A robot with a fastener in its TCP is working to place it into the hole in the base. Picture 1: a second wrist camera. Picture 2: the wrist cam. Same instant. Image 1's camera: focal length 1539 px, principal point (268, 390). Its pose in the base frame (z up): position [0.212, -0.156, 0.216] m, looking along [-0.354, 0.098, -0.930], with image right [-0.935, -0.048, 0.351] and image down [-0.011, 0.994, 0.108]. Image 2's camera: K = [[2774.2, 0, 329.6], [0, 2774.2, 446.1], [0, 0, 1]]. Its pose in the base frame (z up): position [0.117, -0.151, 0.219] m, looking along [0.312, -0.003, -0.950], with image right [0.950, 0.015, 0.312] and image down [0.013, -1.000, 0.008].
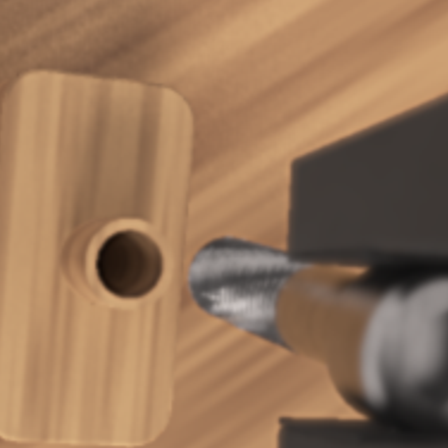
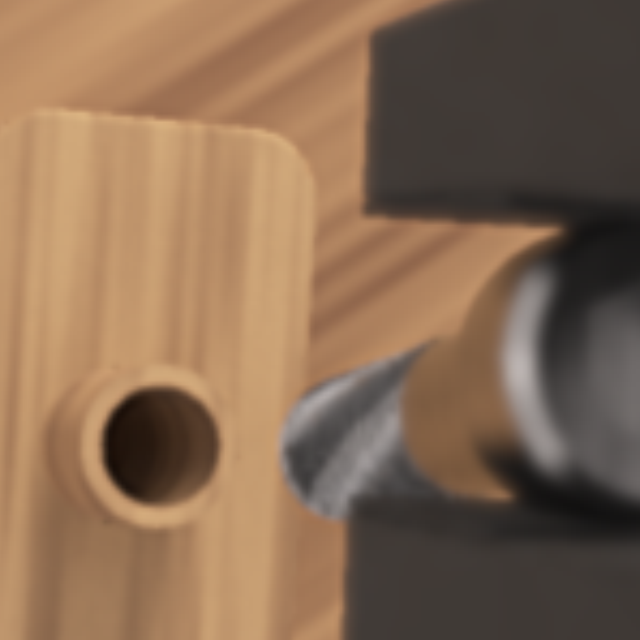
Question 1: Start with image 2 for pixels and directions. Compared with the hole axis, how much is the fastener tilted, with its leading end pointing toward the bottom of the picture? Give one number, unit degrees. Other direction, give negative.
5
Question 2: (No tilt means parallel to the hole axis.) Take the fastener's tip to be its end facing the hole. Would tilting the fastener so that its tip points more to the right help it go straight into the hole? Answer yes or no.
no
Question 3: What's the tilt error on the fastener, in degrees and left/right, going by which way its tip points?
2° right
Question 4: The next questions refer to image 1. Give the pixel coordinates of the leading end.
(225, 276)
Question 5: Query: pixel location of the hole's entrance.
(129, 264)
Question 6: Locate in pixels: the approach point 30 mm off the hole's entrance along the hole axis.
(210, 274)
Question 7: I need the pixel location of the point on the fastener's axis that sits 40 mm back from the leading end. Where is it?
(422, 348)
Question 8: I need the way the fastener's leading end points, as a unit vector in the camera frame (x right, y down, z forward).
[-0.38, -0.20, 0.90]
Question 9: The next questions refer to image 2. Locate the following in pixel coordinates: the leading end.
(346, 450)
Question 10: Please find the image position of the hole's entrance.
(160, 446)
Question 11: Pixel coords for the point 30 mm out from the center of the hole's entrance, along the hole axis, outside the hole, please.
(296, 450)
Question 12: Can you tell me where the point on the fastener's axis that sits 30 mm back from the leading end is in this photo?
(541, 395)
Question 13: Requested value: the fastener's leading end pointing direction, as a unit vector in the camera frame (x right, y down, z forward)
[-0.28, 0.08, 0.96]
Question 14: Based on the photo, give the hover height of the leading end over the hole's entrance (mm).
36.7 mm
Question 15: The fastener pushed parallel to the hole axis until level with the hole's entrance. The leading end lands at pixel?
(171, 445)
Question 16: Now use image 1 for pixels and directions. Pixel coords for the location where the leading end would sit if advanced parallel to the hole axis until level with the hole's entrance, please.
(123, 264)
